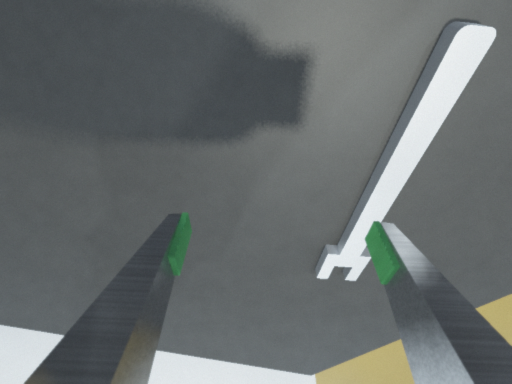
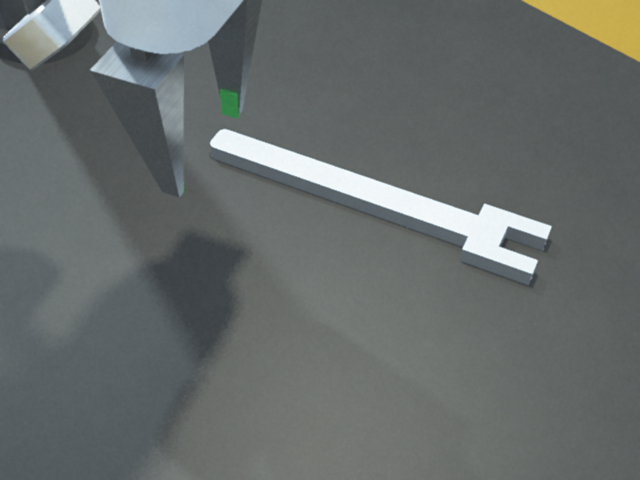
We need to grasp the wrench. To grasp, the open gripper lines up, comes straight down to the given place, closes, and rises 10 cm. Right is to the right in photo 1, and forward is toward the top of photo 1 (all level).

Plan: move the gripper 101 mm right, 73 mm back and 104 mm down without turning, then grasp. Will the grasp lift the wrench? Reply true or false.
true

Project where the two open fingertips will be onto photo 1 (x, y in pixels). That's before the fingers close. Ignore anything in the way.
(344, 191) and (422, 194)

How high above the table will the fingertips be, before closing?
7 mm

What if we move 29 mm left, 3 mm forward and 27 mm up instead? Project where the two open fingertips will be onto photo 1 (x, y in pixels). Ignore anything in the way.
(70, 281) and (301, 291)
